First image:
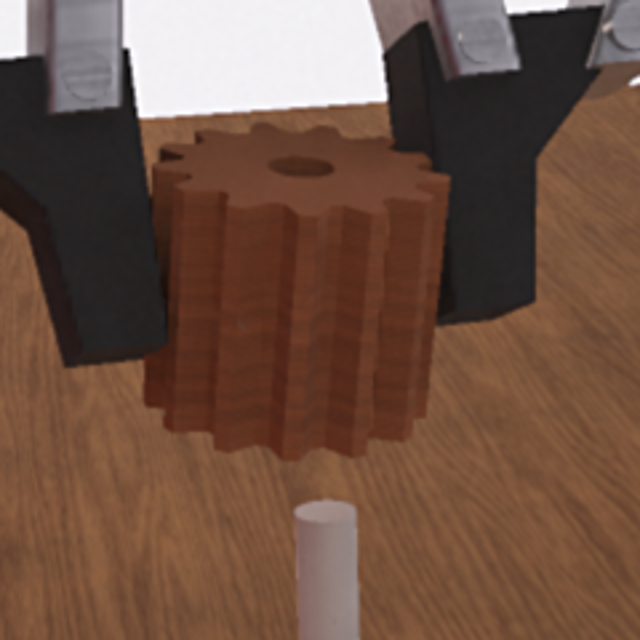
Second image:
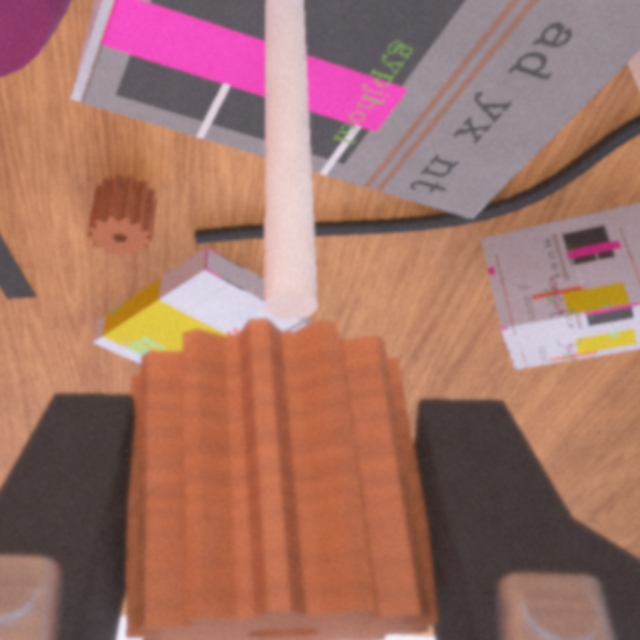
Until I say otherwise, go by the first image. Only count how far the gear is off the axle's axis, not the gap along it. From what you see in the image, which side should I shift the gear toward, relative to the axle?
The right
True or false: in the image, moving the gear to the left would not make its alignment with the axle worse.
False
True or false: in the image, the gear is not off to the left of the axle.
False
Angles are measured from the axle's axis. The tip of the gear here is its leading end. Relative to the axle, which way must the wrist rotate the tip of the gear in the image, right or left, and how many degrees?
Right, 6 degrees
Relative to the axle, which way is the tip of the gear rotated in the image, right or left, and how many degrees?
Left, 6 degrees
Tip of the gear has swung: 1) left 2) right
1
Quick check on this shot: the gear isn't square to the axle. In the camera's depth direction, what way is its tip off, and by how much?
Away from the camera, 5°
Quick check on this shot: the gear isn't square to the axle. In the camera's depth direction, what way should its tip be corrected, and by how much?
Toward the camera, 5°
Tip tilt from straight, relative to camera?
5° away from the camera.
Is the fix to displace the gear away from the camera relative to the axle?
No
